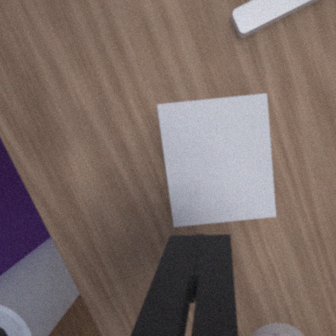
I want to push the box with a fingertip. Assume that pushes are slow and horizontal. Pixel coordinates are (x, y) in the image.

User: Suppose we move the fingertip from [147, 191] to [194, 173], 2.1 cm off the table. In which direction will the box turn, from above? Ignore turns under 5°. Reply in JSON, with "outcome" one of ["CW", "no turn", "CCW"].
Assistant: {"outcome": "no turn"}
